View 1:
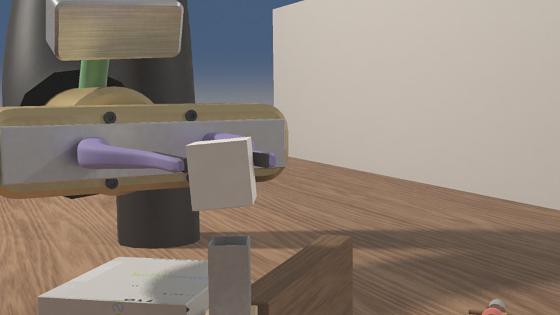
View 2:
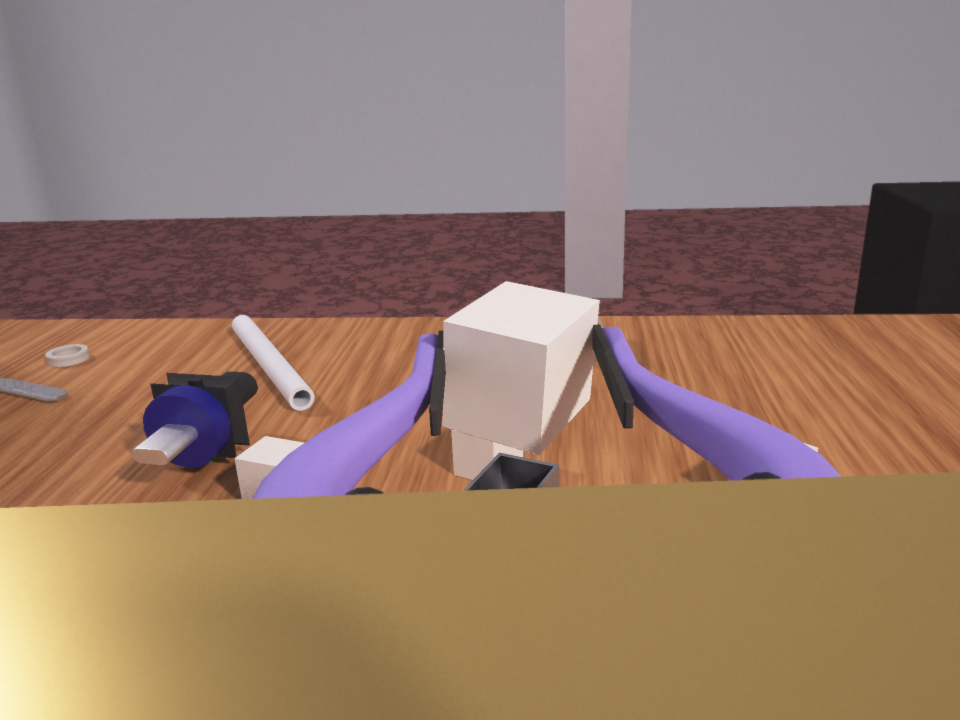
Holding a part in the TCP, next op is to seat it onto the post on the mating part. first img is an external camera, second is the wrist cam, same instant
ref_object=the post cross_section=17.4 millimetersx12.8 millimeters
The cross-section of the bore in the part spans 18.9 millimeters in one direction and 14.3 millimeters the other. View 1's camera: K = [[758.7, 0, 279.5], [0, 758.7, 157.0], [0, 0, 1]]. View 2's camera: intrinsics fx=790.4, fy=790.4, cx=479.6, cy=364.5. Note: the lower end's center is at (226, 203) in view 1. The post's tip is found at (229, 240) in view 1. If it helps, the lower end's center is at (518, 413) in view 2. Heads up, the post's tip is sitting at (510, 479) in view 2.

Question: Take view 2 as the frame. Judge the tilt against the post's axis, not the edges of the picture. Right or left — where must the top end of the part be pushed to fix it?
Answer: It must be pushed to the left.
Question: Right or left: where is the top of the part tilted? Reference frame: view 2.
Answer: right
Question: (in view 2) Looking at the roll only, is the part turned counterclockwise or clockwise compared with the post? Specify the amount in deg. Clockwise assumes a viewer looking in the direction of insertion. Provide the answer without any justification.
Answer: 1° clockwise
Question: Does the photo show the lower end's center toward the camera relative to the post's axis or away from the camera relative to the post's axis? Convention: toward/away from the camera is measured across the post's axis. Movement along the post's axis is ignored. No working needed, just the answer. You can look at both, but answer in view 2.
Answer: Away
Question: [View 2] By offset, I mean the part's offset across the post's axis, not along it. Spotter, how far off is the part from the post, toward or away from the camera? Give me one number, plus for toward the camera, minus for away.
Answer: -2 mm
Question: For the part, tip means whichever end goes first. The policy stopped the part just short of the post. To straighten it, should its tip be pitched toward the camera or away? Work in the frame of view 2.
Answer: Its tip should be pitched toward the camera.
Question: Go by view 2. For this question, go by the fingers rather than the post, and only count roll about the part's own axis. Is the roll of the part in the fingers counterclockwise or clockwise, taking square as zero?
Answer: Clockwise
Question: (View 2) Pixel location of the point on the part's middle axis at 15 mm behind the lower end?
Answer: (523, 338)
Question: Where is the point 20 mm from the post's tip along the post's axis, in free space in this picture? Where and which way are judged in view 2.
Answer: (507, 381)
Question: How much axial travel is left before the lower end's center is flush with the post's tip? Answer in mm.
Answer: 13 mm
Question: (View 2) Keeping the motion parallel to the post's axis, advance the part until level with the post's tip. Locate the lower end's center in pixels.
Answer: (520, 473)
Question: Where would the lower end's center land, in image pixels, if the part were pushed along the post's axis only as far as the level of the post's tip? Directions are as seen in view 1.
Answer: (226, 242)
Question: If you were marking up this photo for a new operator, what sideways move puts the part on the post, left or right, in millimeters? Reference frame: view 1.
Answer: Right, 1 mm
